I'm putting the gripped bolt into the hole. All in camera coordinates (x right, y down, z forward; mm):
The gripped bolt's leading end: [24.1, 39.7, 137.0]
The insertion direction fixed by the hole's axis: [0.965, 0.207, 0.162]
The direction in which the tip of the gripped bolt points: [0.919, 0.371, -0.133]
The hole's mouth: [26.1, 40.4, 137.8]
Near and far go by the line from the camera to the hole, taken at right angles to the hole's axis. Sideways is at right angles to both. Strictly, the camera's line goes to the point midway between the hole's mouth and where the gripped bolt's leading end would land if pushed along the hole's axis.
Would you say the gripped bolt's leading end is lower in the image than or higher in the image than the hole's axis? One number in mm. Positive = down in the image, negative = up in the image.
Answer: -0.2
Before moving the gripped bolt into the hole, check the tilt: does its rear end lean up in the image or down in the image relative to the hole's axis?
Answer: up
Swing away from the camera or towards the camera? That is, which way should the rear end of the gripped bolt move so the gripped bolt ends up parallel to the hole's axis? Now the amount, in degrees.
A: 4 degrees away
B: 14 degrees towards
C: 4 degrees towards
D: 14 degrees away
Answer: B
